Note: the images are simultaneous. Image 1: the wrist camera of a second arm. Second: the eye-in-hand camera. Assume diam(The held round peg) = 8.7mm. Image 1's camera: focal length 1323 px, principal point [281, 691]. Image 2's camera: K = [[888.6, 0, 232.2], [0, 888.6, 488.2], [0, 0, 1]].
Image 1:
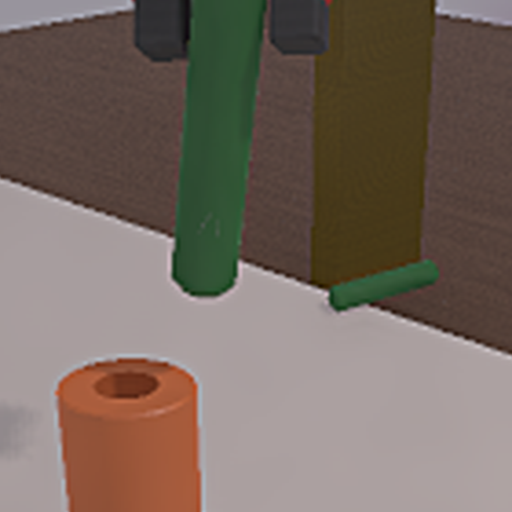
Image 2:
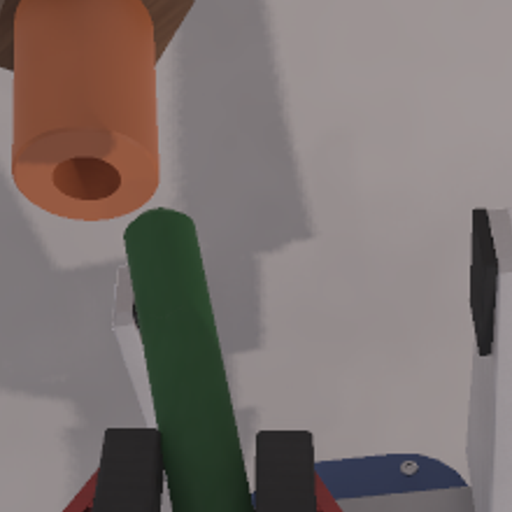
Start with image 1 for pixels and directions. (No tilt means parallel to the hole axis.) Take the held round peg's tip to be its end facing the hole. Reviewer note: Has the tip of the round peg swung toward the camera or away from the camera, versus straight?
The tip has swung 2° away from the camera.
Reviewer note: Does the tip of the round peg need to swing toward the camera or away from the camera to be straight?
The tip needs to swing 2° toward the camera.
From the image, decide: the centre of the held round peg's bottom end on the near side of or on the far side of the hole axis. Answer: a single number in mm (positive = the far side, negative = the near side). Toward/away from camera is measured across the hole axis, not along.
3.4
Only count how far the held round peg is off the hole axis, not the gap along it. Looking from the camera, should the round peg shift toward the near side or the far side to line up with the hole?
Near side
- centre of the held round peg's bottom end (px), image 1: [202, 290]
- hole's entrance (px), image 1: [126, 385]
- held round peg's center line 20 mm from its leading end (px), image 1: [217, 133]
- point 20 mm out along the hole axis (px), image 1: [115, 236]
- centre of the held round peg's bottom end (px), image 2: [157, 222]
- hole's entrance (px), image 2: [86, 179]
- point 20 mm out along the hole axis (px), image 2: [88, 316]
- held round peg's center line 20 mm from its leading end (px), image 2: [186, 371]
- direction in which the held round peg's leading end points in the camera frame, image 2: [-0.19, -0.93, 0.31]
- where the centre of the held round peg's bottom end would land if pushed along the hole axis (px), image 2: [154, 142]
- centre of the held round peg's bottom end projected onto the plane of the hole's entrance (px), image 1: [205, 372]
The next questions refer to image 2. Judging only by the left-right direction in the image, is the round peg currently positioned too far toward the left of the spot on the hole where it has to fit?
No
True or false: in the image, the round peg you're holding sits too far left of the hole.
False
